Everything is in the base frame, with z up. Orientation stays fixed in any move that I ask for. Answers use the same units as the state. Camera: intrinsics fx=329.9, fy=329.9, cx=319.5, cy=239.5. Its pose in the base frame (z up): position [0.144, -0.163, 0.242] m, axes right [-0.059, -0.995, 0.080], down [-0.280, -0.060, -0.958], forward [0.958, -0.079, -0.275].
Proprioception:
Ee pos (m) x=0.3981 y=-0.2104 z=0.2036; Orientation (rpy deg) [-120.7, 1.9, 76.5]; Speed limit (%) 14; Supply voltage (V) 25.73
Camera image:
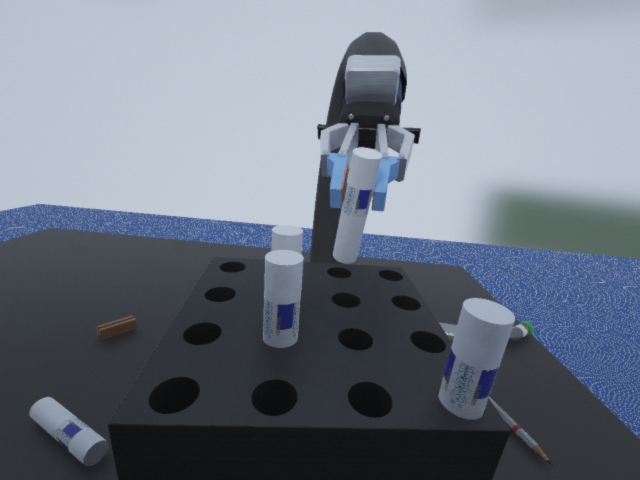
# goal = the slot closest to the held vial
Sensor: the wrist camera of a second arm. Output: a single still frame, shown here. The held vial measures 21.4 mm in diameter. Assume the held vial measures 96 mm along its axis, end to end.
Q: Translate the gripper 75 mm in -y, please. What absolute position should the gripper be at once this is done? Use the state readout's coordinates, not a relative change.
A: x=0.3981 y=-0.2854 z=0.2036
